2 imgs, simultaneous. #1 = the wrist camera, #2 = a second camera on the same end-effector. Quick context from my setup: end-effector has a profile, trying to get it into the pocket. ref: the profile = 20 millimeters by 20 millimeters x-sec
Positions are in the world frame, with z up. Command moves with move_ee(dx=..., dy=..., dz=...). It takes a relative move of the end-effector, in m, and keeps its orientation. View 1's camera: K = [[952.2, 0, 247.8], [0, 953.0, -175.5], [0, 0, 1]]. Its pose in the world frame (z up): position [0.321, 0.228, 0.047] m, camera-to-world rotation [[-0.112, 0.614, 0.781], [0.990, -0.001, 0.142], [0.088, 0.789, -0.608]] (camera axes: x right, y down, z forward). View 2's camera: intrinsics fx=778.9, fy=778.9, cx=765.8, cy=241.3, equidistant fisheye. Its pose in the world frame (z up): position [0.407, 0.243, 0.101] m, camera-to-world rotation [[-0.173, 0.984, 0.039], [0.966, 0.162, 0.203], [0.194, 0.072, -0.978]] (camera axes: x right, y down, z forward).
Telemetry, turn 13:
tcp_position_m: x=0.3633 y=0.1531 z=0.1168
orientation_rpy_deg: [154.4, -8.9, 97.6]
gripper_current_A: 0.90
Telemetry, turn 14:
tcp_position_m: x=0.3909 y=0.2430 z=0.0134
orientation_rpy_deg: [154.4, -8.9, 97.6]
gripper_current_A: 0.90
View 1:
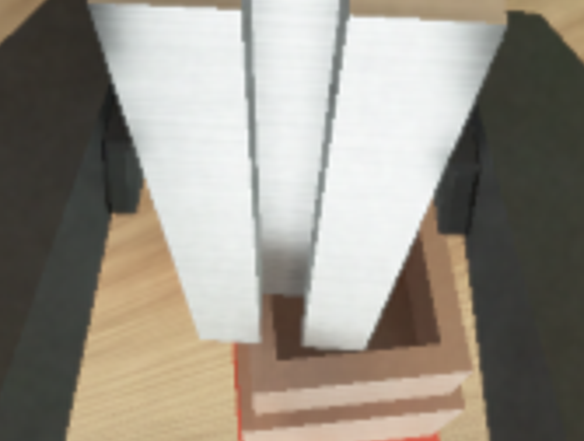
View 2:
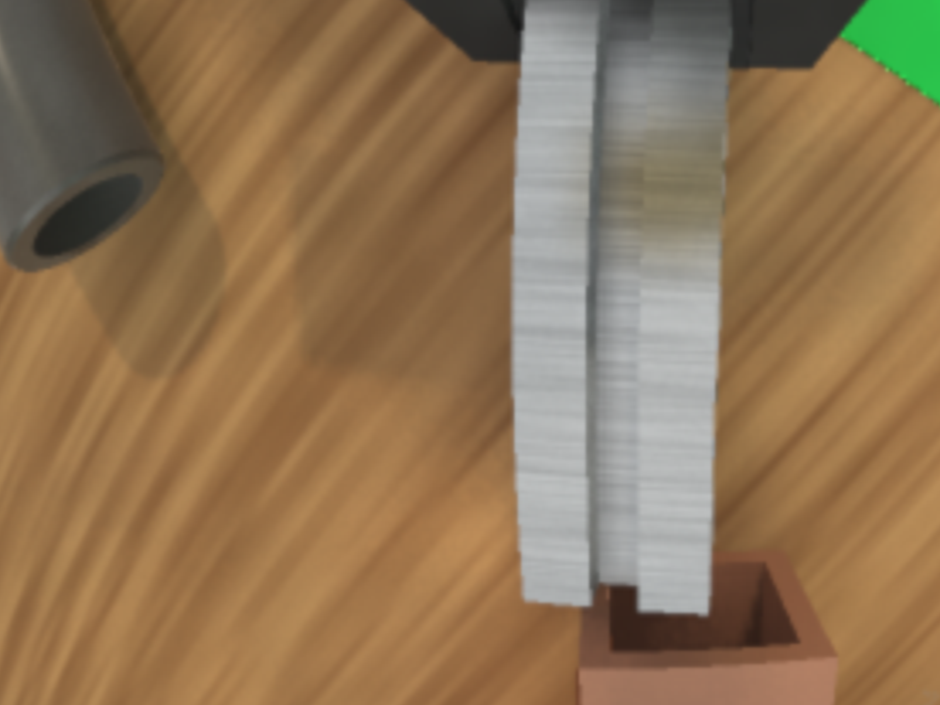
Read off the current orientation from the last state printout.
[154.4, -8.9, 97.6]
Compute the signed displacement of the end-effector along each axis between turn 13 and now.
x=0.0276 y=0.0899 z=-0.1034
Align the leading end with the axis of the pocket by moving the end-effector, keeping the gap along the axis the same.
move_ee(dx=-0.0011, dy=0.0082, dz=0.0003)
